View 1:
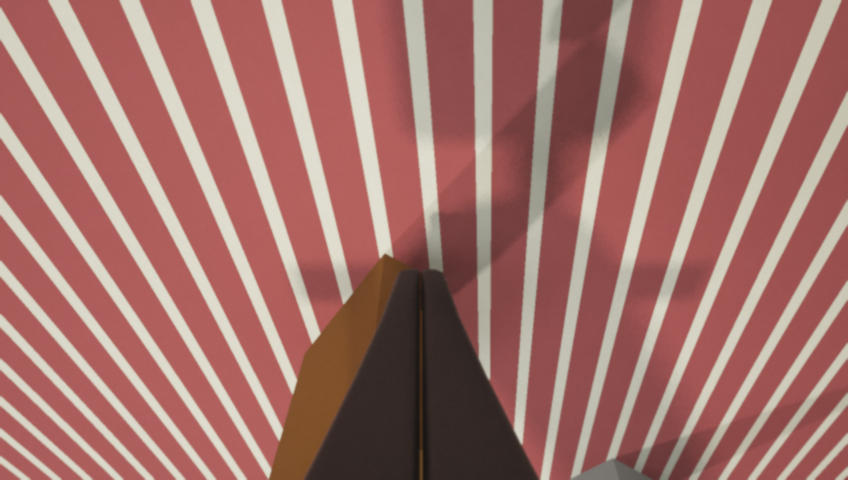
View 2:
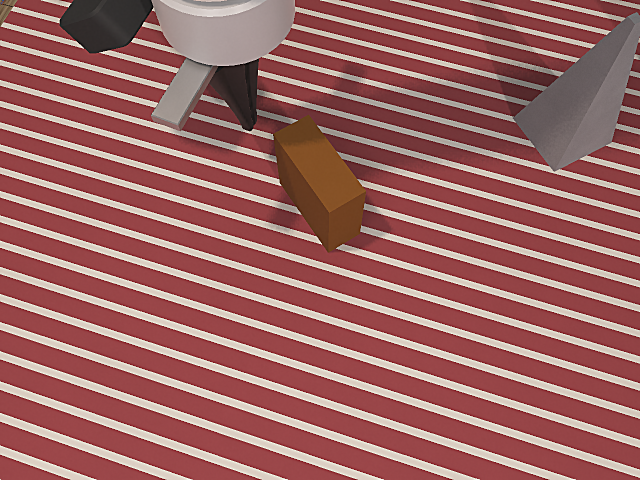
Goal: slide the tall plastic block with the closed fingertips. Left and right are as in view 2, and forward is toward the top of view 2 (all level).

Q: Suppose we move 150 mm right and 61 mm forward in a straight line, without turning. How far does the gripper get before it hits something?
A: All the way
